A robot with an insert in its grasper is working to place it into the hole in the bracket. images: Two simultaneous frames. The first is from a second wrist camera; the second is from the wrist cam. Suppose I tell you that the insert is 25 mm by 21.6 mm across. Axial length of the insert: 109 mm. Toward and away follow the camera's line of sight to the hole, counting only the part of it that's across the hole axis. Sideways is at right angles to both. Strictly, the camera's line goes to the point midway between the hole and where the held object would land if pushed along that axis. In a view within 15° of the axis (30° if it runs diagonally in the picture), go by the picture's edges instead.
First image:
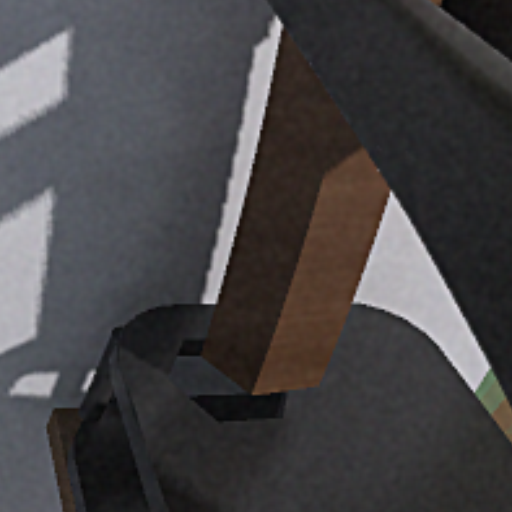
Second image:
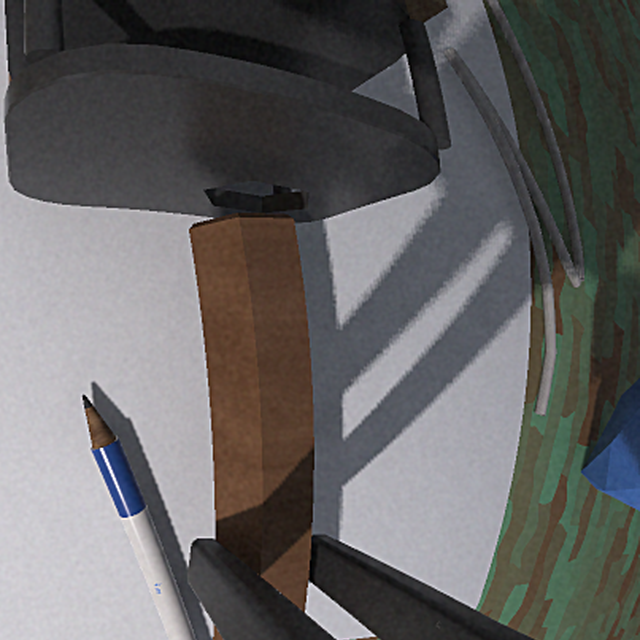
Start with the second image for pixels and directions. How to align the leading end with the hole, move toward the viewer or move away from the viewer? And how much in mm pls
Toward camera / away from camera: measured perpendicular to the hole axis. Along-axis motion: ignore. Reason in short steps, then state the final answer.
The second image: leading end at (242, 223), hole at (258, 198)
The first image: leading end at (264, 353), hole at (231, 378)
Let g be the gap along the axis, d the offset away from the second image's camera, and s the offset to the right in the second image
s ≈ -3.7 mm
In the second image it looks 5.4 mm out along the axis: 0.96 g + 0.28 d = 5.4
In the first image it looks 3.4 mm across the axis (right is positive): -0.88 d - 0.47 s = 3.4
Solving: g = 6.2 mm, d = -1.9 mm
Answer: away, 1.9 mm
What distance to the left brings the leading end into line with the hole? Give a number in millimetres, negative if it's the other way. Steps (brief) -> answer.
Leading end at (242, 223), hole at (258, 198)
Gap along the axis ≈ 6.2 mm
Pushed straight in, it lands at (240, 195)
Its miss has a component of 17.1 px to the left
Scale that way ≈ 4.64 px/mm
Offset = 17.1 / 4.64 = 3.7 mm
Answer: -3.7
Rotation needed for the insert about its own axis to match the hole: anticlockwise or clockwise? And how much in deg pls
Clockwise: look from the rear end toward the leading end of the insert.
anticlockwise, 2 degrees
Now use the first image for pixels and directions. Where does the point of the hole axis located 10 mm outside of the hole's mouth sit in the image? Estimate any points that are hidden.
(252, 338)
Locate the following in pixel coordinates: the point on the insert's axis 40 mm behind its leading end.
(323, 169)
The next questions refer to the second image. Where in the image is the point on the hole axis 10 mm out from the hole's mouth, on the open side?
(259, 243)
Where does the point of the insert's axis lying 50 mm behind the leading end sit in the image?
(264, 457)
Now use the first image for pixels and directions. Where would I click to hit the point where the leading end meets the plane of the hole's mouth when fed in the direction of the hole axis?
(252, 378)
